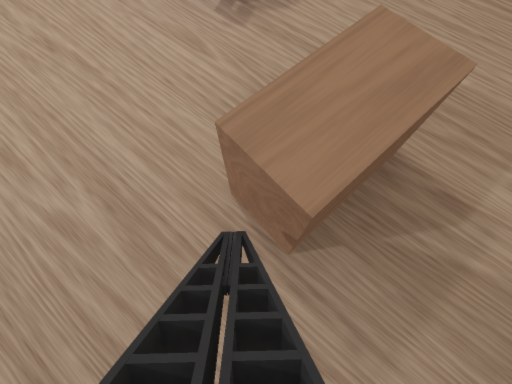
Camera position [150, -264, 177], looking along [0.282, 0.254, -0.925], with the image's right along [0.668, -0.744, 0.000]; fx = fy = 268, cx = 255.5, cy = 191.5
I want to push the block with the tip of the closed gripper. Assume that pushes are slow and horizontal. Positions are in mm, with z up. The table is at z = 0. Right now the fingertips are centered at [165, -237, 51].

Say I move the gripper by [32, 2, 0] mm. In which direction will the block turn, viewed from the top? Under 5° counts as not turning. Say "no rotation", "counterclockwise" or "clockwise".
no rotation

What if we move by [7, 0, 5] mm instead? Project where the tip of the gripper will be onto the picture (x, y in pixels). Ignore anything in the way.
[243, 222]

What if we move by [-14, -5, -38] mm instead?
[227, 273]

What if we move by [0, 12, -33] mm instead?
[223, 235]

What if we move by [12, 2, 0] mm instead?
[247, 214]
